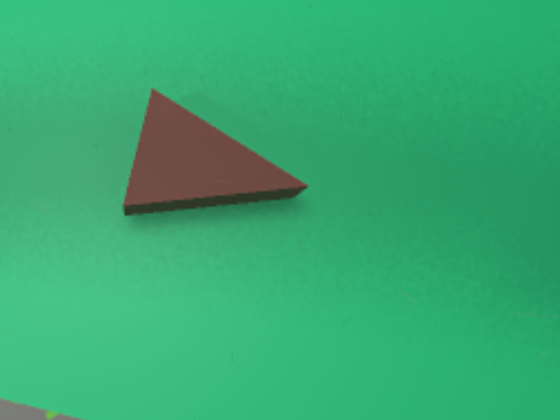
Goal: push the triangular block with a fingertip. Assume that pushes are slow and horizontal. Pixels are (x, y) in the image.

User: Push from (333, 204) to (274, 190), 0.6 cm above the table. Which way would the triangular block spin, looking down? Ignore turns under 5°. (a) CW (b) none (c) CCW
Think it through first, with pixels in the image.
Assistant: In the image, it goes mostly left.
The center of mass is at (191, 166). Projected to the push's height, it's at (190, 171).
The push's line passes through the center of mass.
Pushing left, through the center of mass, slides it with almost no turn.
Answer: b
